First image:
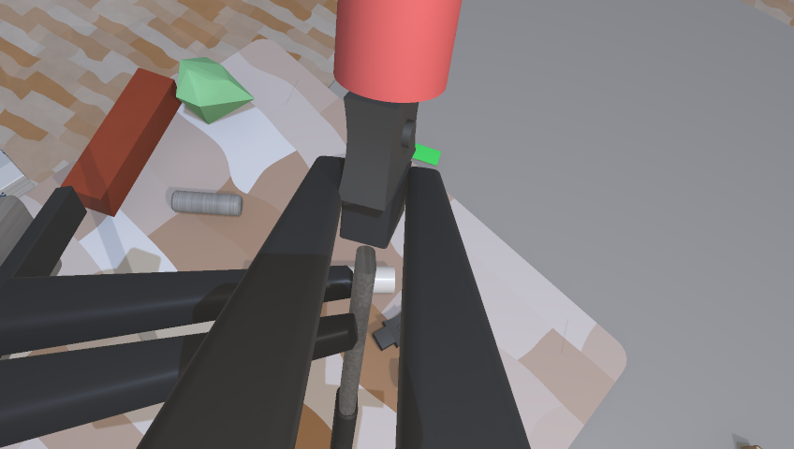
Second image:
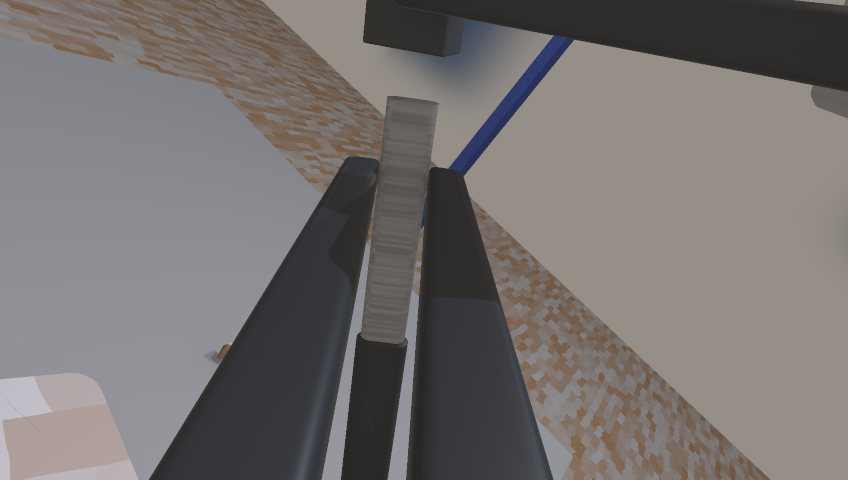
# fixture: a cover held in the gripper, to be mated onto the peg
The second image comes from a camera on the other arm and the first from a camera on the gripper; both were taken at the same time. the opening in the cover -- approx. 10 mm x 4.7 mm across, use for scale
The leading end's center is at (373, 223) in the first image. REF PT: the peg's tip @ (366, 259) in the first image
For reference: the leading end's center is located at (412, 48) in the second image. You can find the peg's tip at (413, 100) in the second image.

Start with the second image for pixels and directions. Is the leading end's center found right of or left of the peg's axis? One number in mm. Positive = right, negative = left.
-1.4
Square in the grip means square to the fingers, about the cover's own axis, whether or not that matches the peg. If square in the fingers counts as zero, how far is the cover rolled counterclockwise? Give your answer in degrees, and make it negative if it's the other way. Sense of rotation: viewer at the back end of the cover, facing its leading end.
-13
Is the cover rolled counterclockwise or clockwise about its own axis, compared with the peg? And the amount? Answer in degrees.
clockwise, 20 degrees
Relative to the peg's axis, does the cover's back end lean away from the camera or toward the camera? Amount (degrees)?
toward, 1 degree
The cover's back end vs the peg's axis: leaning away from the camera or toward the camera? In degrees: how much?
toward, 1 degree
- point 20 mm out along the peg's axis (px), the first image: (376, 182)
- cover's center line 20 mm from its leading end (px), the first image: (383, 138)
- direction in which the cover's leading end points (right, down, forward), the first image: [-0.12, 0.79, 0.60]
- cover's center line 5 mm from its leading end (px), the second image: (415, 18)
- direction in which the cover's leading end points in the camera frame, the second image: [-0.13, 0.91, 0.40]
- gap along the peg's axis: 8.9 mm
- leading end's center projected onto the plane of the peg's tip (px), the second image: (405, 98)
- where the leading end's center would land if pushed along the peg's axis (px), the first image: (368, 255)
